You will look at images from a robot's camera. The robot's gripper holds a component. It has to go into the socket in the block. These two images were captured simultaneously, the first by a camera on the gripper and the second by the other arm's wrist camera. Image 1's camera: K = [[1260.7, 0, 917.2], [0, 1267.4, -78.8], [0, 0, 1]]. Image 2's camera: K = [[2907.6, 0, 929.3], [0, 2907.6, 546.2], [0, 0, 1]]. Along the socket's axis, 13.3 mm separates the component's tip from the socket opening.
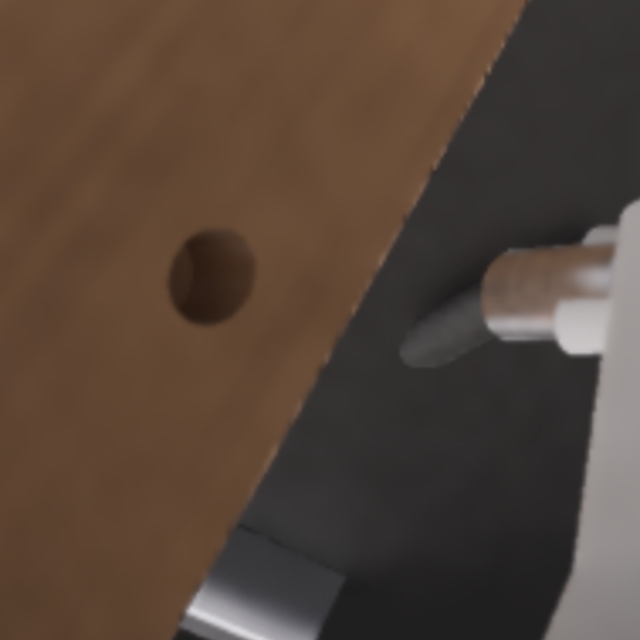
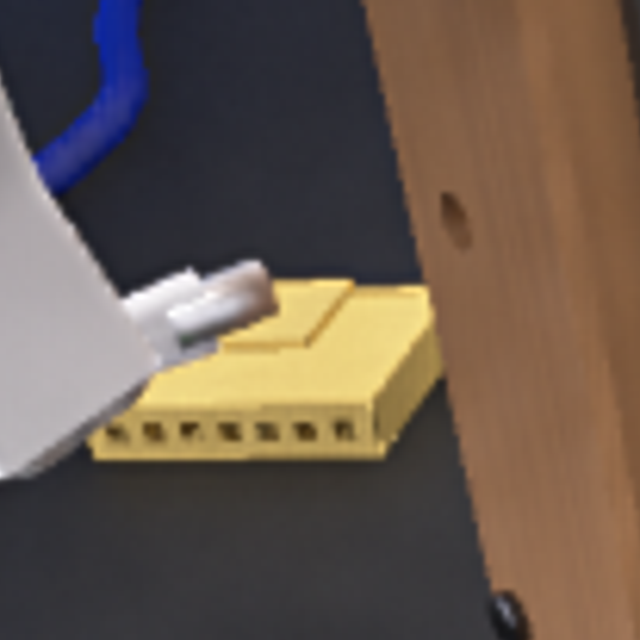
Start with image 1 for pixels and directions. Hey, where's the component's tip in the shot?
(510, 295)
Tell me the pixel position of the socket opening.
(213, 276)
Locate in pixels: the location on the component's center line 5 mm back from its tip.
(587, 289)
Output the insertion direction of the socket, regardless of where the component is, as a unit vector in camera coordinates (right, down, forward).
[-0.90, 0.14, 0.41]
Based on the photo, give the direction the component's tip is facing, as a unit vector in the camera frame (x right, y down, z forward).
[-0.91, 0.17, 0.38]
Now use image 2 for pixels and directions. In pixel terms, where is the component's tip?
(264, 287)
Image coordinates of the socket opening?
(456, 223)
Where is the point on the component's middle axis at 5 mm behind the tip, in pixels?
(204, 311)
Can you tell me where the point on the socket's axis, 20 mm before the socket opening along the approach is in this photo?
(211, 310)
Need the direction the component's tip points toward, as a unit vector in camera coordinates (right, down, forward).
[0.81, -0.40, 0.44]
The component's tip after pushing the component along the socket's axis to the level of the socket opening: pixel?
(421, 231)
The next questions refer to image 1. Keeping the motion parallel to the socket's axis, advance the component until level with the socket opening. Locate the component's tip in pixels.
(331, 300)
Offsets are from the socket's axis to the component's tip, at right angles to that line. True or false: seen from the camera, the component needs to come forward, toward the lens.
True
